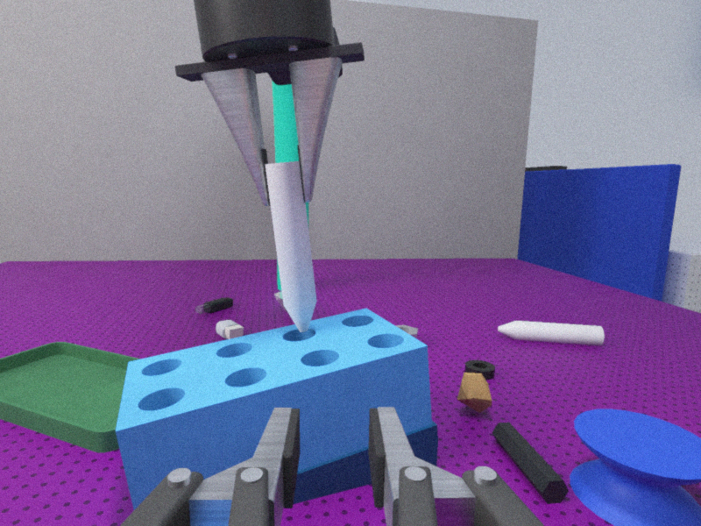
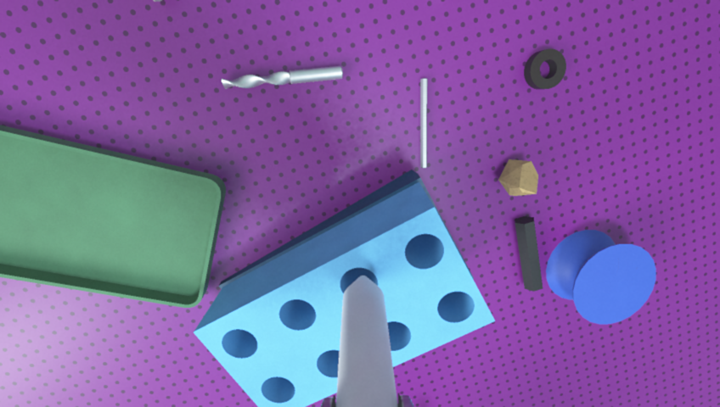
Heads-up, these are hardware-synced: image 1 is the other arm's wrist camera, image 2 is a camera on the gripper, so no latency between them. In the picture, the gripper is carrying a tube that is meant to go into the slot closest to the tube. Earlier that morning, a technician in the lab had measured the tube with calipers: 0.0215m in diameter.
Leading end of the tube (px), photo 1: [303, 330]
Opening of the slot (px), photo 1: [299, 334]
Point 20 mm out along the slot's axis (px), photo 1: [295, 305]
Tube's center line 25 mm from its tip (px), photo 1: [299, 294]
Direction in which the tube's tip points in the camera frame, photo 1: [0.09, 0.97, 0.22]
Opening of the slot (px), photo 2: [359, 284]
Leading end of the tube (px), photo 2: [363, 279]
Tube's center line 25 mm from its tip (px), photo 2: [363, 305]
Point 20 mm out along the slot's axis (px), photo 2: [359, 304]
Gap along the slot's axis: 1.2 mm
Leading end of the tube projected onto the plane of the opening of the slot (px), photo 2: [362, 278]
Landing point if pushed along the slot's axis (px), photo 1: [303, 332]
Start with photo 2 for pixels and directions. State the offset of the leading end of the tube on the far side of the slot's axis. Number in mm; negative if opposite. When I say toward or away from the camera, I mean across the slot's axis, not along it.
-3.8
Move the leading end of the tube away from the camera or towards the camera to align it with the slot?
Away
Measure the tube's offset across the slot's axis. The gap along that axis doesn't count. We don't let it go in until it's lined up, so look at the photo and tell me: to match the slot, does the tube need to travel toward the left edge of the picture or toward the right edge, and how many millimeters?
Toward the left edge, 2.3 mm
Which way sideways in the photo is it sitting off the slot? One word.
right
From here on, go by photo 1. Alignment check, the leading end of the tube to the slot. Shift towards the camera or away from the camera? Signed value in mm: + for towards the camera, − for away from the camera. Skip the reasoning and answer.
3.1
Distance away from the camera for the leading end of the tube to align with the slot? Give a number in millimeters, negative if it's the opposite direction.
-3.1
